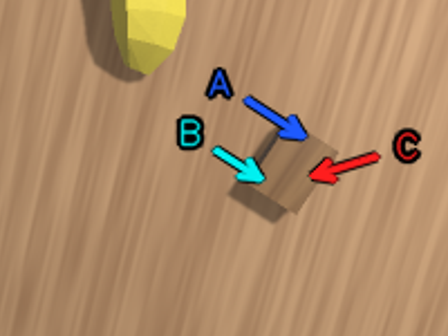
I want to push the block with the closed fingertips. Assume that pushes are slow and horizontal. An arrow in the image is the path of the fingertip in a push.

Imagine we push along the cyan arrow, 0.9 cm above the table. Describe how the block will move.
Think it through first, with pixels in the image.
The push goes from (216, 150) to (259, 178).
In the image, it goes mostly right.
The center of mass is at (290, 166).
The push's line passes below the center of mass.
Pushing right, below the center of mass, turns it counterclockwise.
Answer: It slides, and turns counterclockwise by about 15° (seen from above).
